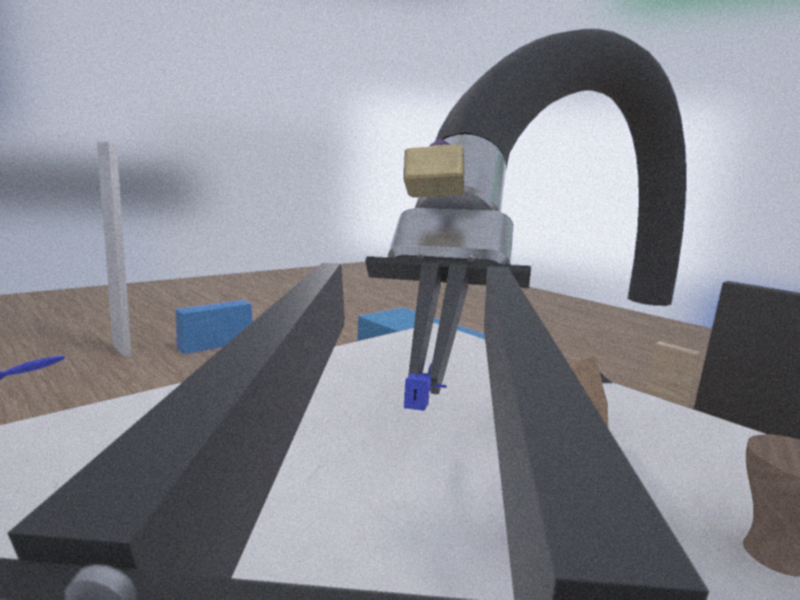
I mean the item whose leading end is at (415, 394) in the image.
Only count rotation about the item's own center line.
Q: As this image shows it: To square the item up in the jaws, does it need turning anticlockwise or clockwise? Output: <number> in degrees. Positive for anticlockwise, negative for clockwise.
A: 0
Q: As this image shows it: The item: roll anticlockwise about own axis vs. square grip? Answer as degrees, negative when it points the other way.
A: 0
